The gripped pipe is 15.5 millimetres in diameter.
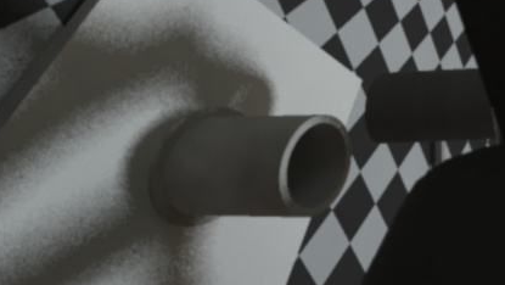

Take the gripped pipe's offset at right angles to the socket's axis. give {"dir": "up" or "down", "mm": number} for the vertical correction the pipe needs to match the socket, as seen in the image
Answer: {"dir": "down", "mm": 11.2}
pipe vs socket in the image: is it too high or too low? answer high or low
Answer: high
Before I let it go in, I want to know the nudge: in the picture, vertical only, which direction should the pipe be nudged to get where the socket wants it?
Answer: Down
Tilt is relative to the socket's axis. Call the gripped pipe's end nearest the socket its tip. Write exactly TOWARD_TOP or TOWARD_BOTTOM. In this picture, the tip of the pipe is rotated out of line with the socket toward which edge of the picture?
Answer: TOWARD_BOTTOM
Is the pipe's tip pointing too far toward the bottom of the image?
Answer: Yes
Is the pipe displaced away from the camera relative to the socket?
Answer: Yes
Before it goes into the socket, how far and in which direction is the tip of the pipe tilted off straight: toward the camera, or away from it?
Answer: 7° toward the camera
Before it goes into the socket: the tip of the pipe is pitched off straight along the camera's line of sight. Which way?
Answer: Toward the lens
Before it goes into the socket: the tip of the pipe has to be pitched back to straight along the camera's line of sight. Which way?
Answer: Away from the lens
